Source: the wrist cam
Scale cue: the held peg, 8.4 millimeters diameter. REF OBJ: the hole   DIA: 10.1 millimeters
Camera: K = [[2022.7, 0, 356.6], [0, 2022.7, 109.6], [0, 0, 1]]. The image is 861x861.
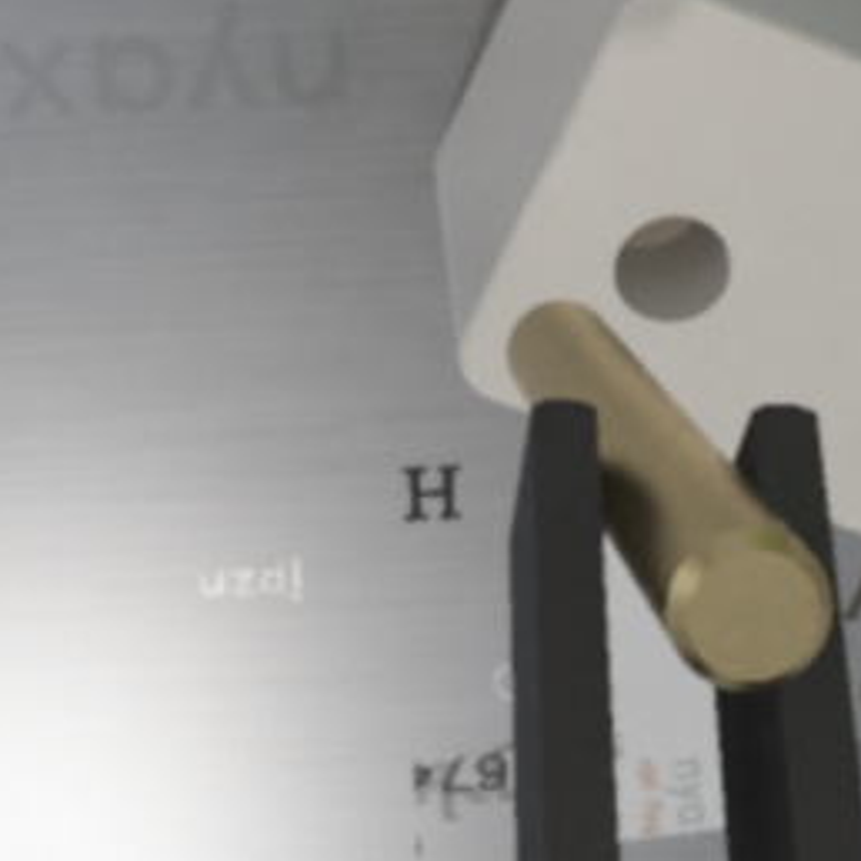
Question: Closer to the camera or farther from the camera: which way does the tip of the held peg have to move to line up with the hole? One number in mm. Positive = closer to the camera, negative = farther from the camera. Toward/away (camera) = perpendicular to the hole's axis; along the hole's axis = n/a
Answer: -3.9

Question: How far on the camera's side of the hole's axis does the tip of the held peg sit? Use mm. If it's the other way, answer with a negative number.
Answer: 3.9

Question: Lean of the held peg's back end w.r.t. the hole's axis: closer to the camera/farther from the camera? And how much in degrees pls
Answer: closer, 13°

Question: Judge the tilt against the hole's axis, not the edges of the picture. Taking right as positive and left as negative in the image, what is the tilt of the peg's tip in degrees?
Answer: -7°
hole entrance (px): (672, 269)
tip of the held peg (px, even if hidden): (558, 350)
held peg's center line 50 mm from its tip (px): (716, 565)
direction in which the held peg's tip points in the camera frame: [-0.07, -0.11, 0.99]
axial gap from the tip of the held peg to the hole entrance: 15.4 mm
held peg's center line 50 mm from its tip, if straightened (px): (654, 780)
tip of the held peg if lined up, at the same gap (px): (703, 355)
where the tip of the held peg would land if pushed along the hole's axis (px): (539, 265)
